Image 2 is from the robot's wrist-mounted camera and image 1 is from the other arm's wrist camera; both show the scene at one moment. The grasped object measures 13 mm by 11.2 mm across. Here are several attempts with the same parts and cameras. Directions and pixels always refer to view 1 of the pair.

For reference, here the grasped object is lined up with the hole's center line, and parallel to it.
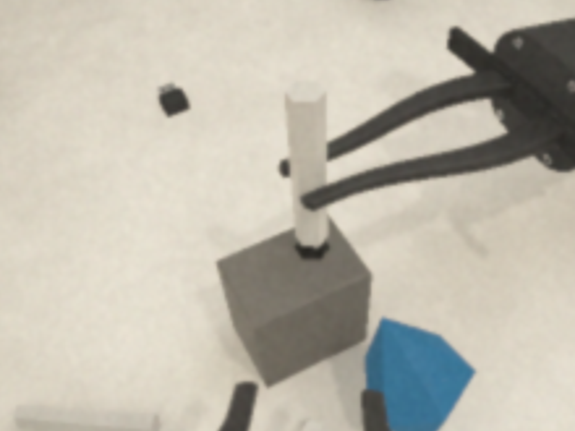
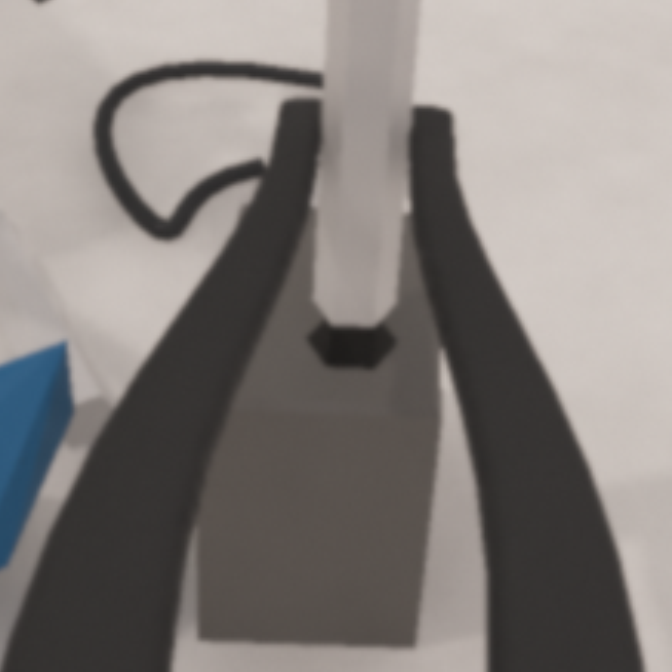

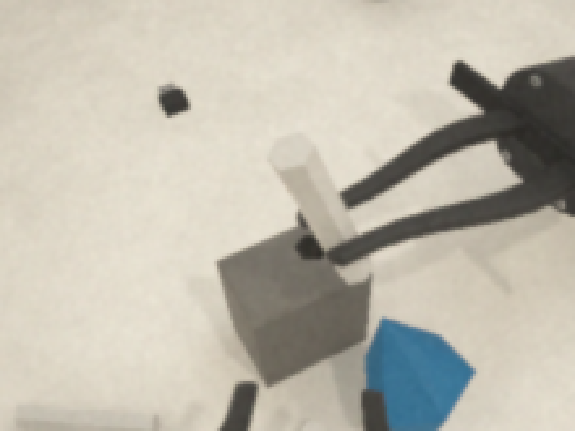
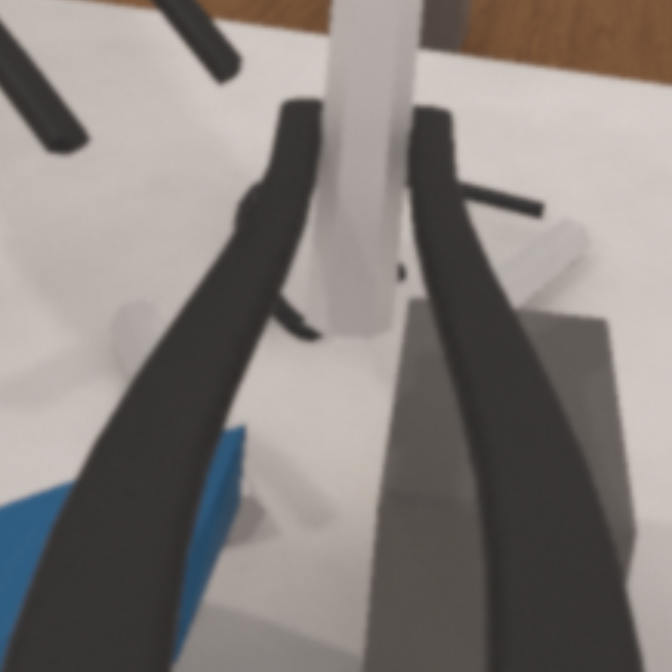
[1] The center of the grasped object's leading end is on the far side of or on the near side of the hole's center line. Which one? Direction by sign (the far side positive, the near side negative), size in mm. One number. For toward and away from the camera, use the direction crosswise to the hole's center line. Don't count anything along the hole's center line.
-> -24.9

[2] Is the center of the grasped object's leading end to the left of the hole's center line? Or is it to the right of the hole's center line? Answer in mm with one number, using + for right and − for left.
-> 16.5

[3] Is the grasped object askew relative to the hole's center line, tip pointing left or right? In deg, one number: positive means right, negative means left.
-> 15.5
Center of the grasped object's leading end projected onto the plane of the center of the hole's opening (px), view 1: (354, 297)

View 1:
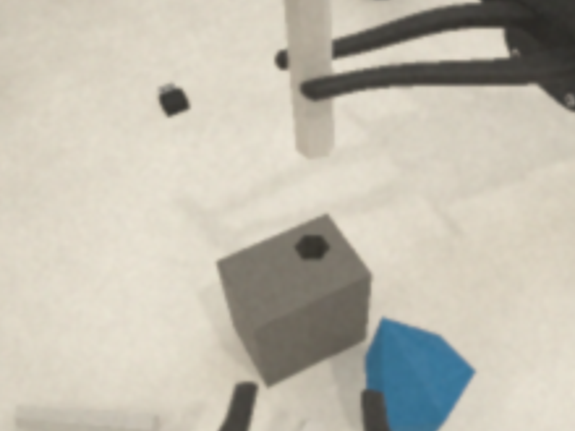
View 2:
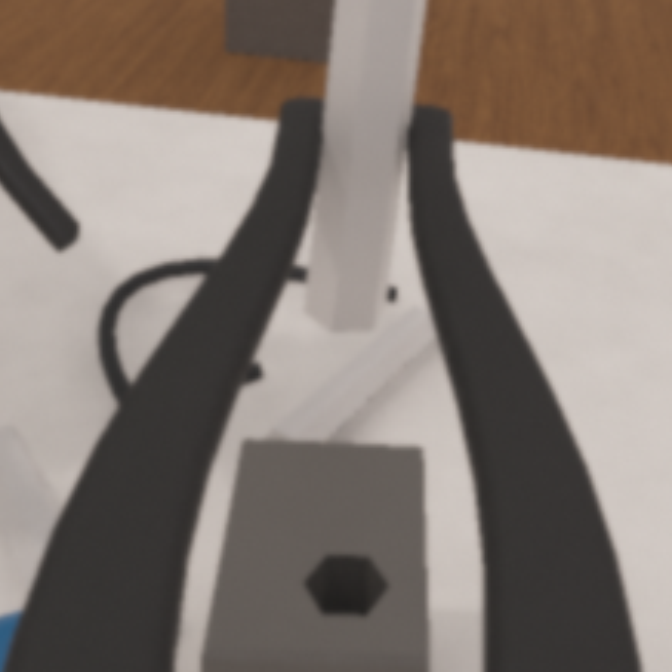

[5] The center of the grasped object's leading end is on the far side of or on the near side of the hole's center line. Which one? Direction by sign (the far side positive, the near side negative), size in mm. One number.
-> -2.3

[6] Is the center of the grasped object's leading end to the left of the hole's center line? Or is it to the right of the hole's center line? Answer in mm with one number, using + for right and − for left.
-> 2.6

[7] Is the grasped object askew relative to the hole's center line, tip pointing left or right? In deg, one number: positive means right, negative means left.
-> 1.1
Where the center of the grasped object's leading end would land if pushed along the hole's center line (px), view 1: (318, 251)
